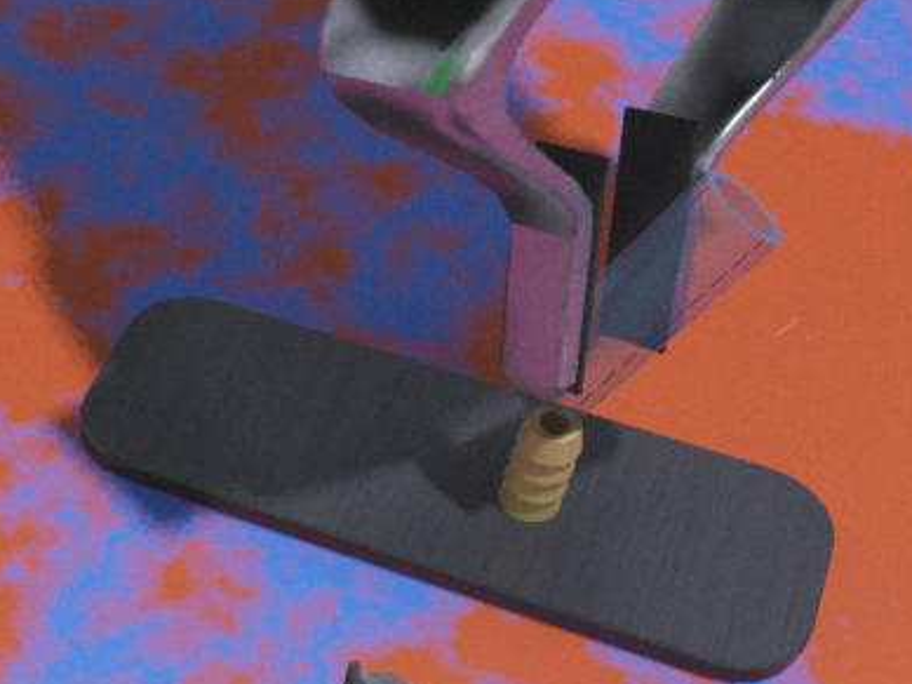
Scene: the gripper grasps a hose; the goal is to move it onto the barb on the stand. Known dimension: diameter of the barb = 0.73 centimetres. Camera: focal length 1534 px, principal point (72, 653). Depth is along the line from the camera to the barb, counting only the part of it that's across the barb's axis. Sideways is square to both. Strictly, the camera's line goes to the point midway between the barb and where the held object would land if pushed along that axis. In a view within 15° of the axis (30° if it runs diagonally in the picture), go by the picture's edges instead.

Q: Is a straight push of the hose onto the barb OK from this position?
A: No. Swing the hose's back end 27.2 degrees left and 19.8 degrees towards the camera, pivoting on its leading end. Shift the hose 2.0 mm right and 1.0 mm towards the camera. Then push it straight on.
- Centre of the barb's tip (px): (555, 422)
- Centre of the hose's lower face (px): (548, 386)
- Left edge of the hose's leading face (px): (514, 356)
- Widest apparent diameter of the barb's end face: 52 px
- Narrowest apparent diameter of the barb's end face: 37 px
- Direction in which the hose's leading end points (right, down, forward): [-0.52, 0.55, 0.66]
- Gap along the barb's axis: 4.2 mm
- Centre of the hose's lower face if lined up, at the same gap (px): (564, 397)
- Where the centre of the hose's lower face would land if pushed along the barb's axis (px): (540, 411)
